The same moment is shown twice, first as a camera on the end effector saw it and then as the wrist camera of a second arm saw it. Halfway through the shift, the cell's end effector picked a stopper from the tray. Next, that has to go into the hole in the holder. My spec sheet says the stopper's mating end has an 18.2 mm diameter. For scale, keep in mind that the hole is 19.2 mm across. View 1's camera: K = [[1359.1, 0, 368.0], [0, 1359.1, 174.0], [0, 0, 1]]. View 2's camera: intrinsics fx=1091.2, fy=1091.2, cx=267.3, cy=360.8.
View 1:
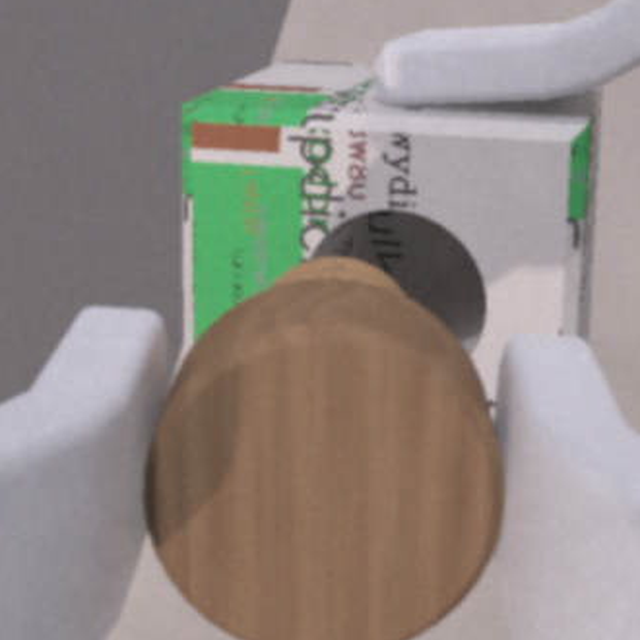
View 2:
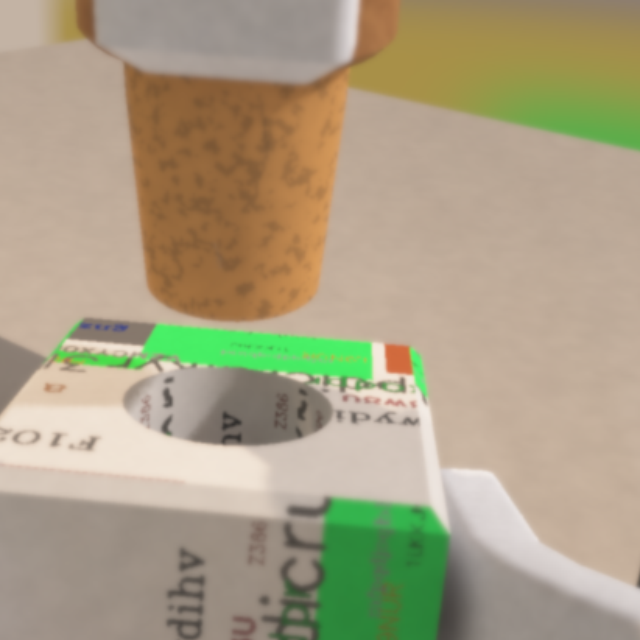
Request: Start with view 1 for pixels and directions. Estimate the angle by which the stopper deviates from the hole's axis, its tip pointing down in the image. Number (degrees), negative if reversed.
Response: -1
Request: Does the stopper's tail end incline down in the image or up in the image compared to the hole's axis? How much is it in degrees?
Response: 1° down
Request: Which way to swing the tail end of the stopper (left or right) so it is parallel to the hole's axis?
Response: Left
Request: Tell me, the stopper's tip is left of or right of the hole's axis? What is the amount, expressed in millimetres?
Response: 3.6 mm left
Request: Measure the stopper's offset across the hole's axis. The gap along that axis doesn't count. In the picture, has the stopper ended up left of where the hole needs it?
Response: Yes
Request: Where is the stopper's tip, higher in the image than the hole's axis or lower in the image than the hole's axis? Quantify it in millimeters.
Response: 0.5 mm lower
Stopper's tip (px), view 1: (334, 336)
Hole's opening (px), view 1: (392, 301)
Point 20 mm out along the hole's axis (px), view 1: (350, 366)
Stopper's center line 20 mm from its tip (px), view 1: (329, 419)
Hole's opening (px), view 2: (228, 403)
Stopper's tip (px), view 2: (232, 279)
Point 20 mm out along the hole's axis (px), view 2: (241, 184)
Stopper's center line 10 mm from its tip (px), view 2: (234, 176)
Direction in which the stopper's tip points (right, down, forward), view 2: [-0.03, 0.85, 0.52]
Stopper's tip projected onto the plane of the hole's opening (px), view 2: (226, 388)
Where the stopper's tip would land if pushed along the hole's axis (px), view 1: (358, 304)
